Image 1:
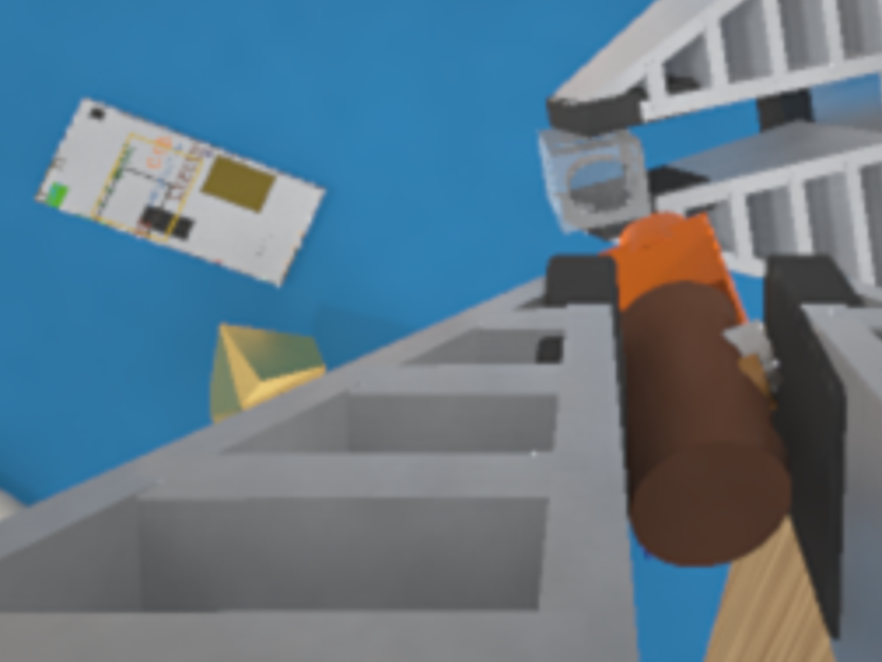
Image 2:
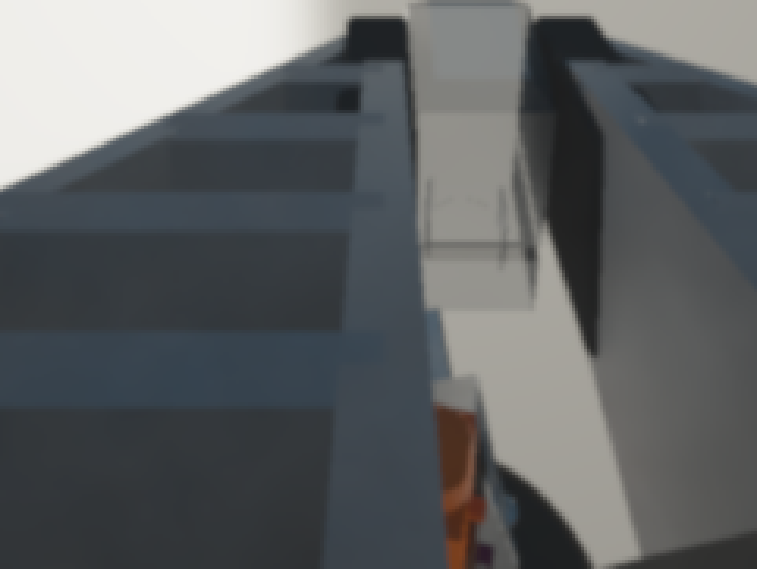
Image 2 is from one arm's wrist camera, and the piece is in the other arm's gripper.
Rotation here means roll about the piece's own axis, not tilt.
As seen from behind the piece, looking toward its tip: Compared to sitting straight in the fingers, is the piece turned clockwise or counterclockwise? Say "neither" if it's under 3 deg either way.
Counterclockwise

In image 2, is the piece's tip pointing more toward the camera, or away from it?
Toward

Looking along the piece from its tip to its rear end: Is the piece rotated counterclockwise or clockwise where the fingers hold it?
Clockwise

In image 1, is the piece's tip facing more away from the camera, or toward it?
Away

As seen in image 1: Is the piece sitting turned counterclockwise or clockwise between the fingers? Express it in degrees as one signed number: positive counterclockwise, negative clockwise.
22
